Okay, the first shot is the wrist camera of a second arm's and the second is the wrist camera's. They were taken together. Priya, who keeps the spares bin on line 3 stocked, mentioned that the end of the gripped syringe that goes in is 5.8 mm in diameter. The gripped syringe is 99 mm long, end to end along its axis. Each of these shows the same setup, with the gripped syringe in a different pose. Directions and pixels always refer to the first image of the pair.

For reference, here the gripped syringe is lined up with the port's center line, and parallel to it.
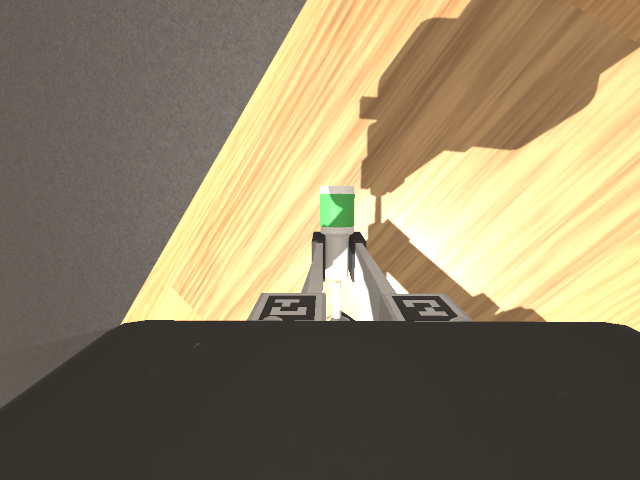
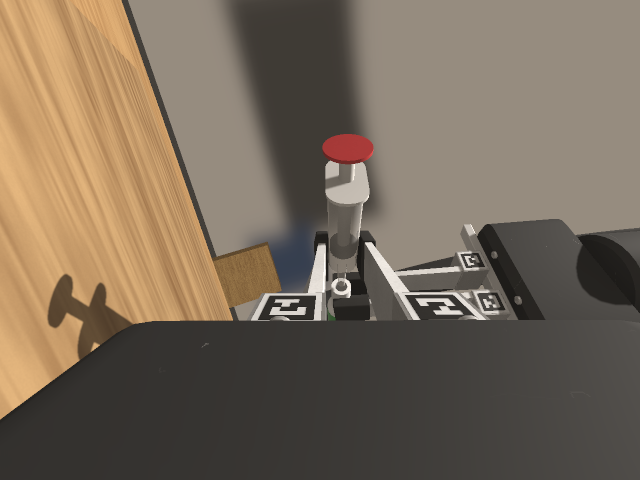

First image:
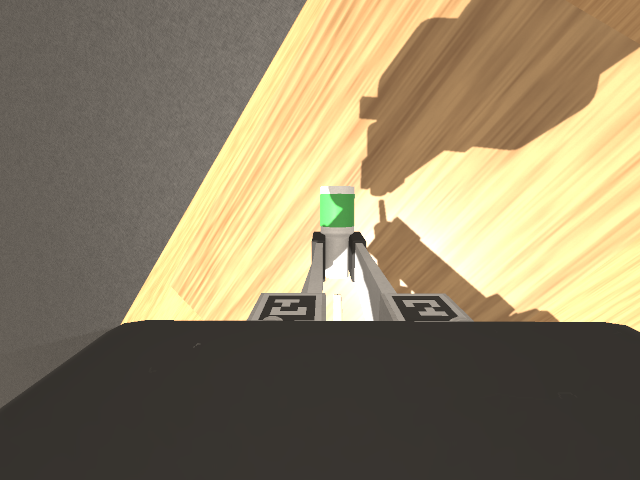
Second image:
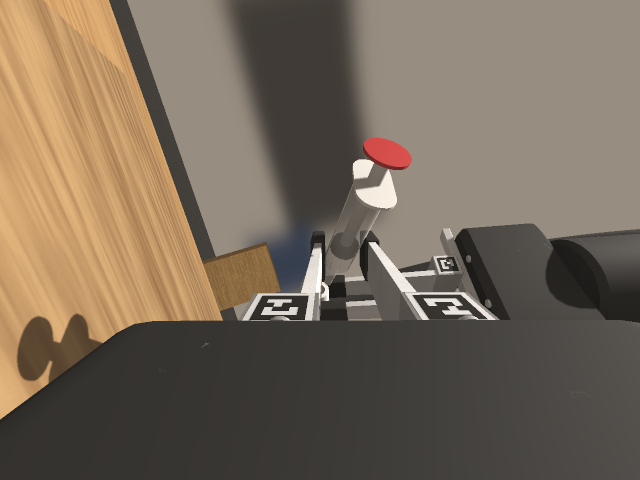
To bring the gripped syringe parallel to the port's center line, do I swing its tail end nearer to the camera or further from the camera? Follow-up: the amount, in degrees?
14.6 degrees further
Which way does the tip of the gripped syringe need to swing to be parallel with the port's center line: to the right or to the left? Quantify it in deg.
1.1 degrees right
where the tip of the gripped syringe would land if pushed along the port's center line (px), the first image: (337, 278)
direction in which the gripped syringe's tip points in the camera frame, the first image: [-0.01, -0.99, 0.12]
